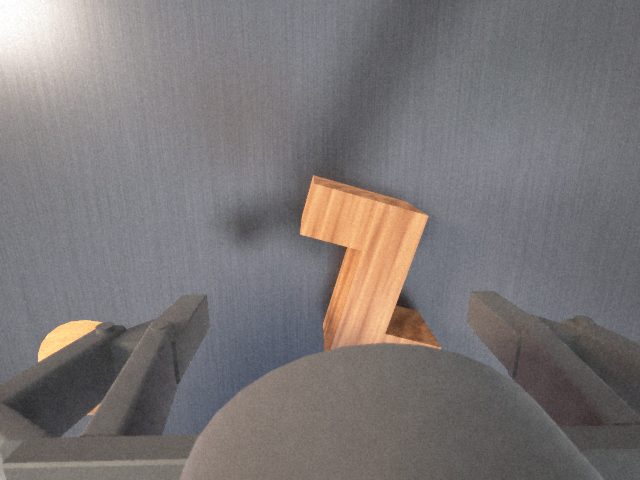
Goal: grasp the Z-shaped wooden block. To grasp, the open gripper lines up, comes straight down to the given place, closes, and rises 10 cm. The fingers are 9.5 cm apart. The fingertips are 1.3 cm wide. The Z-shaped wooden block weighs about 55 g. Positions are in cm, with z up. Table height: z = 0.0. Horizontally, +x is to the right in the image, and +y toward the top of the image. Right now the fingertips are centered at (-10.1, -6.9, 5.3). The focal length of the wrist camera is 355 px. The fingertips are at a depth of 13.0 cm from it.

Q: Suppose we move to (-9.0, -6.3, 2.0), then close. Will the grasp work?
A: Yes

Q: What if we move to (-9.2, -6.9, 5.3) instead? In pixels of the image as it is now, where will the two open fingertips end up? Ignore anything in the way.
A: (233, 311) and (492, 307)

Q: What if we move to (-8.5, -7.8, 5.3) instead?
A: (253, 333) and (507, 329)

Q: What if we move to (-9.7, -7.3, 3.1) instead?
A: (232, 297) and (453, 295)

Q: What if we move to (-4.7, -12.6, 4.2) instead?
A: (351, 416) and (563, 412)

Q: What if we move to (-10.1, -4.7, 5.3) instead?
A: (203, 254) and (475, 252)

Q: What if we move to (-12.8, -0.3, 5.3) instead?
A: (103, 121) and (407, 121)
